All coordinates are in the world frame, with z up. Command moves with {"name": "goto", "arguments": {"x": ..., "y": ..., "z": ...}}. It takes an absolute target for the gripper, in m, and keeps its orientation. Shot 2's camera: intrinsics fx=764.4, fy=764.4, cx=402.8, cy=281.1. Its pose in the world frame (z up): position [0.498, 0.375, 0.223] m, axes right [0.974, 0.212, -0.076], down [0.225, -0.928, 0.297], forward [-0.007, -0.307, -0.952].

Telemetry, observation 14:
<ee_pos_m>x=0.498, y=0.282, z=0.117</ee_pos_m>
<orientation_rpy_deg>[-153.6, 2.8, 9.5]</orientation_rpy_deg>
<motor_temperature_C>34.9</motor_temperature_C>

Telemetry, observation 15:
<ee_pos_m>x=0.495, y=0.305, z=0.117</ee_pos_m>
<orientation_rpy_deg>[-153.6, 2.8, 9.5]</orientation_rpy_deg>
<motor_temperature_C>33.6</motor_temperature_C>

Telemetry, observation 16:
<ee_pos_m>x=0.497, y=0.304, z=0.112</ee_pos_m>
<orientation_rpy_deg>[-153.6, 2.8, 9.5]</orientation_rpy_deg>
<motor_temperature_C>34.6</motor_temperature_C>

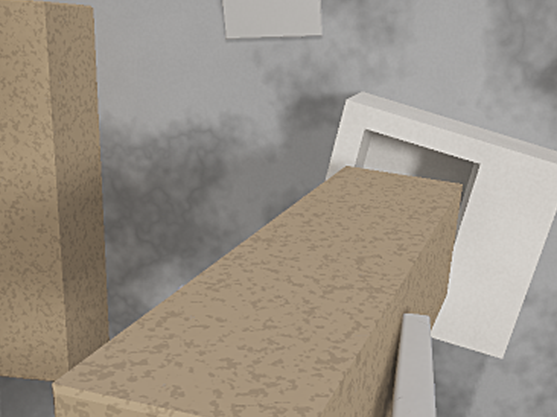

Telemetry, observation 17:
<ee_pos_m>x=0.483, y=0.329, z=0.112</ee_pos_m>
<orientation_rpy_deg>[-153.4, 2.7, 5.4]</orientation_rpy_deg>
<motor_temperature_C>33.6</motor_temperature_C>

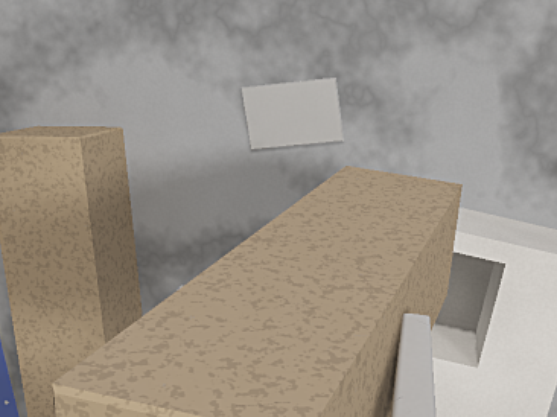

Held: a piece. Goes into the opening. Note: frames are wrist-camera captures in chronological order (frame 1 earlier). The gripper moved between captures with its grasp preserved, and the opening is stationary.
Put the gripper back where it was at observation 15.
{"name": "goto", "arguments": {"x": 0.495, "y": 0.305, "z": 0.117}}

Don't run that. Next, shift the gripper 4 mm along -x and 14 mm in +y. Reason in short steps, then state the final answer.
Now at x=0.483, y=0.329, z=0.112
Move by x=-0.004, y=0.014, z=0.000
x: 0.483 - 0.004 = 0.479
y: 0.329 + 0.014 = 0.343
z: 0.112 + 0.000 = 0.112
Answer: {"name": "goto", "arguments": {"x": 0.479, "y": 0.343, "z": 0.112}}
